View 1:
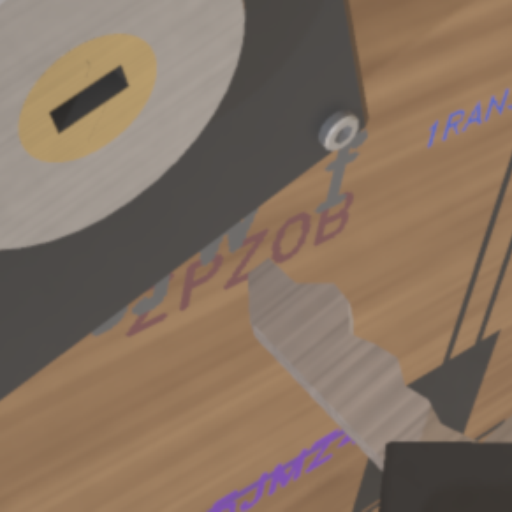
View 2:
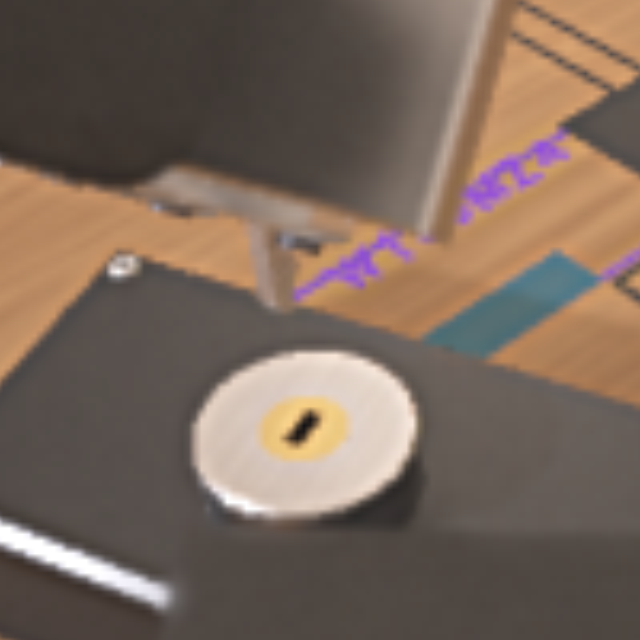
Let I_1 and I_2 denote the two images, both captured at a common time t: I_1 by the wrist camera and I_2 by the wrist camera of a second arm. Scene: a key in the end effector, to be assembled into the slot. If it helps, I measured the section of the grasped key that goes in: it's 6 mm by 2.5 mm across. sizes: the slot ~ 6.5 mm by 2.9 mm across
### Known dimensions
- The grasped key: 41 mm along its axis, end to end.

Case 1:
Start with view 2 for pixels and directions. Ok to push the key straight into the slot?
Yes. It's lined up and straight, so slide it straight in.
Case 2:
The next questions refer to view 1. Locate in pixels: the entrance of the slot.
(89, 98)
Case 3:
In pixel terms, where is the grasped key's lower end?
(260, 274)
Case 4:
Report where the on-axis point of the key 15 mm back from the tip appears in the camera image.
(399, 416)
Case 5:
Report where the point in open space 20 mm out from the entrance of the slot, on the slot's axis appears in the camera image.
(249, 262)
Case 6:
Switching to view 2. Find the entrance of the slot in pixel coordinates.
(304, 428)
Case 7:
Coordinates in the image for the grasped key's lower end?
(283, 306)
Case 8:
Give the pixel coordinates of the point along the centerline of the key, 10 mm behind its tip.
(273, 243)
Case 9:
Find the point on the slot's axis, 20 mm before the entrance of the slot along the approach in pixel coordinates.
(284, 314)
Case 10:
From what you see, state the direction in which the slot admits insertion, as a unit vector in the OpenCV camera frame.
[0.05, 0.72, 0.70]
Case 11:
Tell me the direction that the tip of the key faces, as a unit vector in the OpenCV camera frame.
[0.05, 0.71, 0.70]
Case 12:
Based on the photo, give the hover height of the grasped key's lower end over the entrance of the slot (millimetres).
21.3 mm
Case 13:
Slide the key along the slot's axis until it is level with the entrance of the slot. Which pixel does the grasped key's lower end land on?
(304, 428)
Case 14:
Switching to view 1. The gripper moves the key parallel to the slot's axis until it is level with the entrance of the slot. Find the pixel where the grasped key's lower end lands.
(89, 99)
